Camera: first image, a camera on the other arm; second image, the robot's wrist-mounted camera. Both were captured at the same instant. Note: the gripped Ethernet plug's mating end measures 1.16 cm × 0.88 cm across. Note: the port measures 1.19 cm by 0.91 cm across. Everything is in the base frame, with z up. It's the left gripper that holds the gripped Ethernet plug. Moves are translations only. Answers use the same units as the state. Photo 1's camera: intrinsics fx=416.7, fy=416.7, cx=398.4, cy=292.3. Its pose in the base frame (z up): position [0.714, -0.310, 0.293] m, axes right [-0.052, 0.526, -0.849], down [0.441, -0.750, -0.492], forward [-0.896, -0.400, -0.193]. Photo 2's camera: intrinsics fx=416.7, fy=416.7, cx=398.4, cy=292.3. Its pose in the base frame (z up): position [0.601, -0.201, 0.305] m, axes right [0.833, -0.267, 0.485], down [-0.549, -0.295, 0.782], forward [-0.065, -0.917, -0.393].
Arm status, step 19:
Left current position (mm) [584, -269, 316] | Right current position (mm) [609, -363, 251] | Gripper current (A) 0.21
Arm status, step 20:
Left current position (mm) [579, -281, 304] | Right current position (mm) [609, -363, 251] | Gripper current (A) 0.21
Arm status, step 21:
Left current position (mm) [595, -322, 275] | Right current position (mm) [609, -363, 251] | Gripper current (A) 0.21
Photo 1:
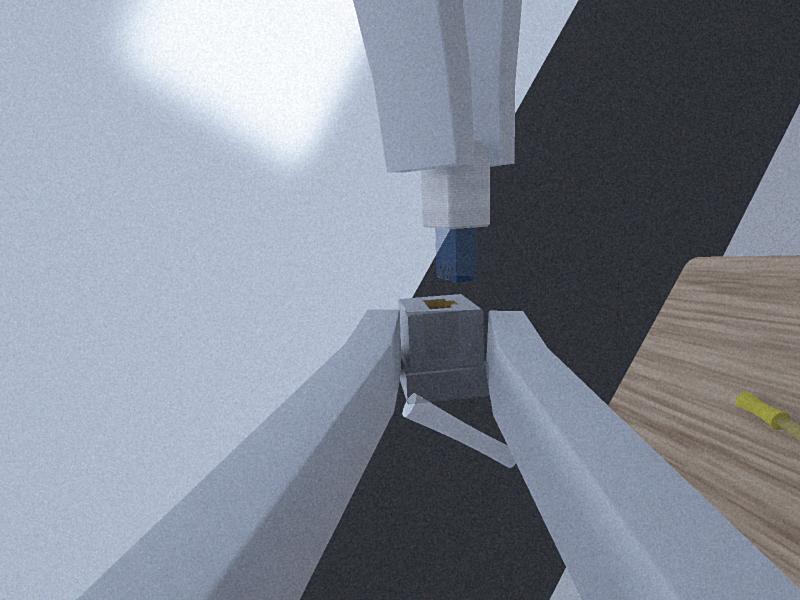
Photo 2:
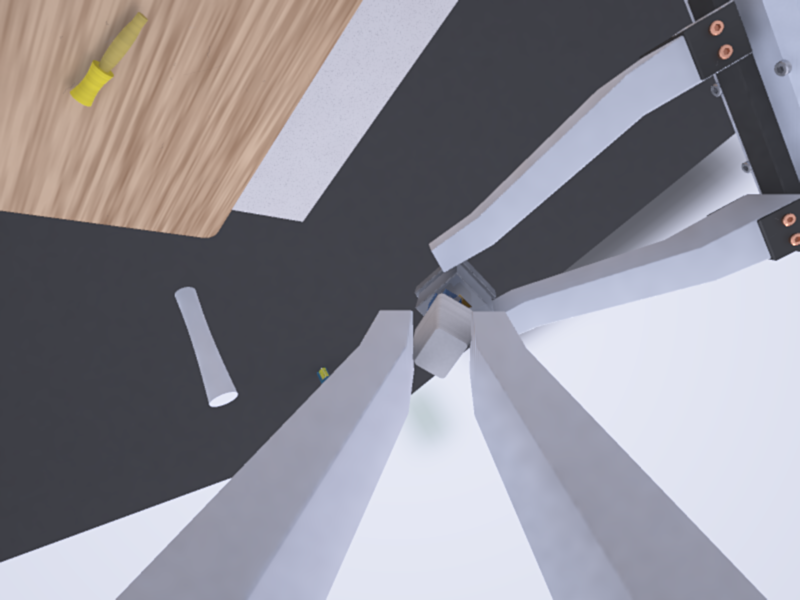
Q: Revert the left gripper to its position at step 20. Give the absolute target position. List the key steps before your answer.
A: Now at [595, -322, 275]
Move by [-16, 41, 29]
x: 595 - 16 = 579
y: -322 + 41 = -281
z: 275 + 29 = 304
Final answer: [579, -281, 304]
